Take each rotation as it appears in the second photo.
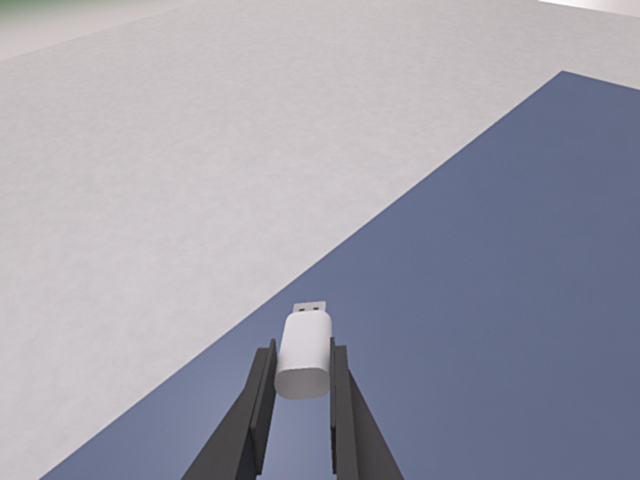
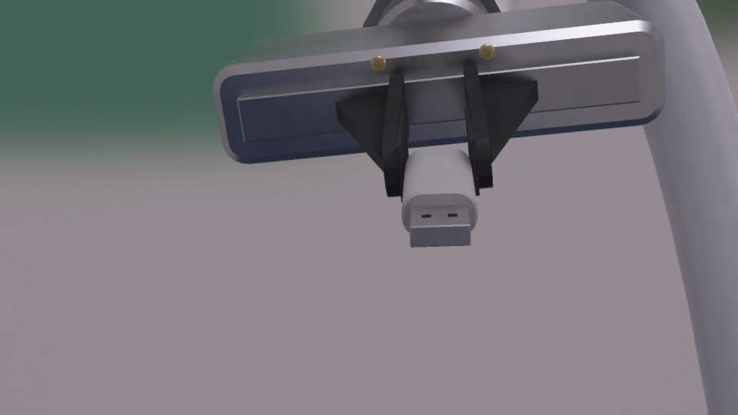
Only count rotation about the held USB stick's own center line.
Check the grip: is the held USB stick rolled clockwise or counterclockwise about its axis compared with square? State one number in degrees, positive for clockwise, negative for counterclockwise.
4
